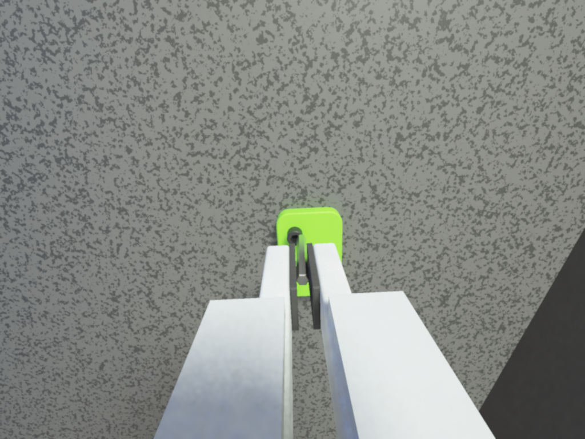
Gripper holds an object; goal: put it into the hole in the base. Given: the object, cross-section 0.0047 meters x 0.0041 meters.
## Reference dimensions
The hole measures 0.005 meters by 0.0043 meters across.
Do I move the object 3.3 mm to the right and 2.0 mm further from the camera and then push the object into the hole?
Not yet. That move goes the wrong way. Swing the object's rear end 6 degrees further from the camera, pivoting on its leading end. Move the object 3.3 mm to the left and 2.0 mm further from the camera. Then guide it straight in.

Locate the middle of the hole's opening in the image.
(295, 238)

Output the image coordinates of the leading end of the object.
(301, 238)

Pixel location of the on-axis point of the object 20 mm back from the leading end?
(301, 253)

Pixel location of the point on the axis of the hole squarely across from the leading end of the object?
(295, 242)

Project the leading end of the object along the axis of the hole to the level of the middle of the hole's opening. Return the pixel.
(301, 234)

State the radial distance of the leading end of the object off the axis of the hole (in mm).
3.9

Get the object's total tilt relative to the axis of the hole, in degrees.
6
